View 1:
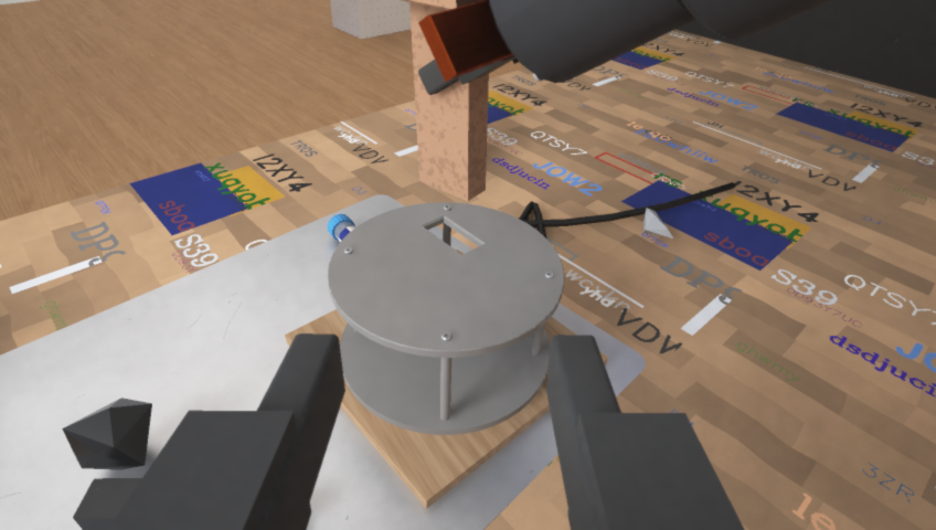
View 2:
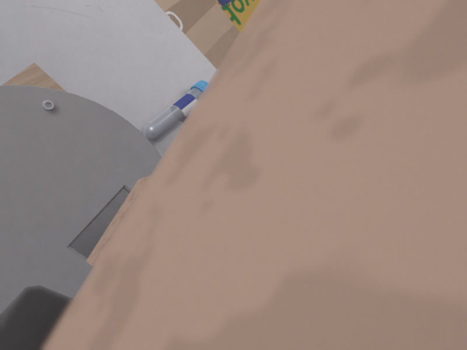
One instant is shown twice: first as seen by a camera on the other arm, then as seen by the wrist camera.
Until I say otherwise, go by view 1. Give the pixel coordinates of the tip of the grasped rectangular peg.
(452, 185)
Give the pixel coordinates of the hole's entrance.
(452, 234)
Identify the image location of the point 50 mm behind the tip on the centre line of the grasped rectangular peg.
(450, 89)
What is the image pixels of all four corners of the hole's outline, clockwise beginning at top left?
(423, 225), (443, 216), (482, 243), (462, 253)
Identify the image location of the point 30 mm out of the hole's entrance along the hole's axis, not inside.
(454, 186)
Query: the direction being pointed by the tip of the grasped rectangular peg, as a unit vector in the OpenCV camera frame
[-0.01, 0.79, 0.61]
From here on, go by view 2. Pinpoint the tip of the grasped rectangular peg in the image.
(131, 227)
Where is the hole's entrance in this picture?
(112, 225)
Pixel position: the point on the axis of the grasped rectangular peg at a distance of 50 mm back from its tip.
(189, 234)
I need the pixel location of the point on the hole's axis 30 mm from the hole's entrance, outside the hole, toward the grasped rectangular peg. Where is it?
(128, 230)
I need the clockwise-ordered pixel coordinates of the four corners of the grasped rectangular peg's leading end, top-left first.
(138, 179), (169, 199), (123, 278), (86, 260)
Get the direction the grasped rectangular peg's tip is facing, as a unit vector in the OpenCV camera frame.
[-0.55, 0.12, 0.83]
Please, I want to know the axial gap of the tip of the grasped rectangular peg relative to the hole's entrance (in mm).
30 mm
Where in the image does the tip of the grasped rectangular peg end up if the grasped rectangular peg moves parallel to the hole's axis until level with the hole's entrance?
(114, 223)
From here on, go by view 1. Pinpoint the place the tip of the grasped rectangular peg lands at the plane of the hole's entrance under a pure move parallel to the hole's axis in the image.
(450, 233)
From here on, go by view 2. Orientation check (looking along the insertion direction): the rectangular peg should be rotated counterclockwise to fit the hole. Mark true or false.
False
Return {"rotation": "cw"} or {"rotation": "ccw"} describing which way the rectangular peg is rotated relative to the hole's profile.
{"rotation": "ccw"}
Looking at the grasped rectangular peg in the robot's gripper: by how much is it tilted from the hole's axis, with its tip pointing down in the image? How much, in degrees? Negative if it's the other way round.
+2
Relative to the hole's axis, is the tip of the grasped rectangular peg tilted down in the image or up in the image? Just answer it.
down
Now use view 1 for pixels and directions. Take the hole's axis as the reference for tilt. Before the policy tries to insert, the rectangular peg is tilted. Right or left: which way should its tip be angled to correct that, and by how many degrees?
Left, 2 degrees
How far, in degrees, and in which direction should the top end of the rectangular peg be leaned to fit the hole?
2° to the right
